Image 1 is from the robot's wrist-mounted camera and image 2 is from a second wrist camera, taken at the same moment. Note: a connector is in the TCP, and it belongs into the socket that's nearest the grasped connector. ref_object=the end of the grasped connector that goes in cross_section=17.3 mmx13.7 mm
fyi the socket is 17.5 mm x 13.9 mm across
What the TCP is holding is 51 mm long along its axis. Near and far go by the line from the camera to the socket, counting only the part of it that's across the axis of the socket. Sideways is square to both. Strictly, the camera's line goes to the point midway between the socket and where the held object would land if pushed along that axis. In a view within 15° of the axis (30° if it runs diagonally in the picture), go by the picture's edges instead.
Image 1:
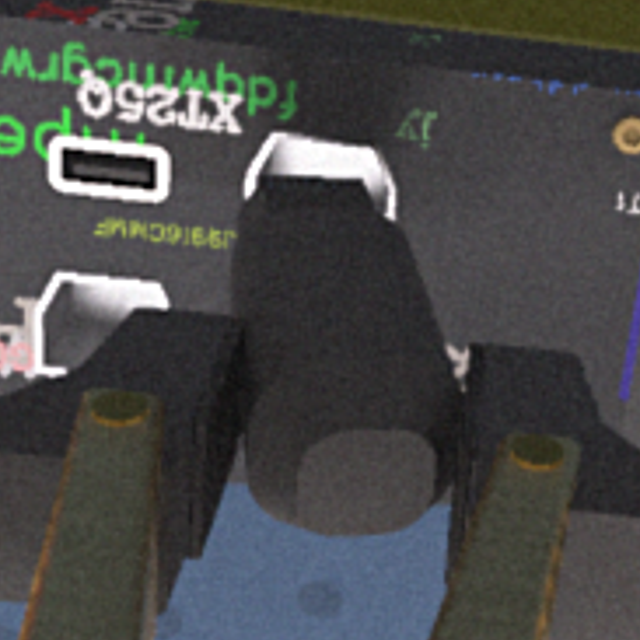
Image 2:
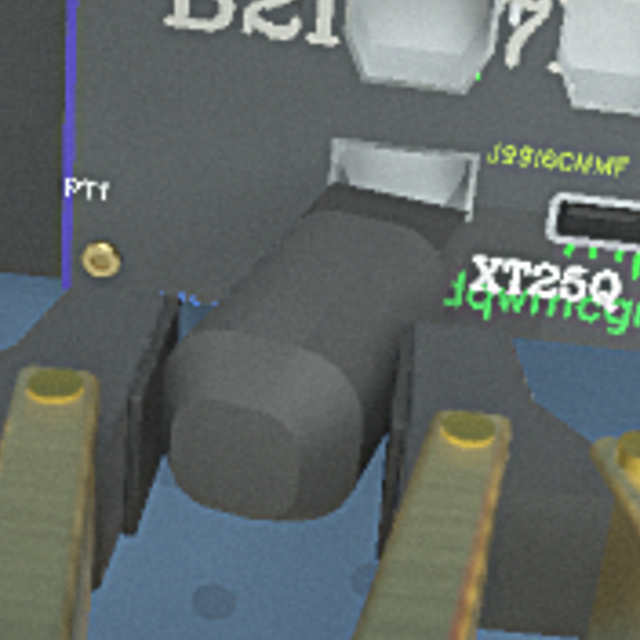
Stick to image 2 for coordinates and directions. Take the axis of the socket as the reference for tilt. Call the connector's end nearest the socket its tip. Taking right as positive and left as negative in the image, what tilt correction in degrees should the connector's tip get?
-14°
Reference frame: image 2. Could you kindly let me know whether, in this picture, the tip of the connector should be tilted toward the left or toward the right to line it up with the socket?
The tip should be tilted toward the left.
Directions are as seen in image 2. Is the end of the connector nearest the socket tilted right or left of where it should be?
right
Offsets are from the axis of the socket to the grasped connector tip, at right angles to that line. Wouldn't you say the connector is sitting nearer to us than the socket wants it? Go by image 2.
No
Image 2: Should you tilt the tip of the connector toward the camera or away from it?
toward
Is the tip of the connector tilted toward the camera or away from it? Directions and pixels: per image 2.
away
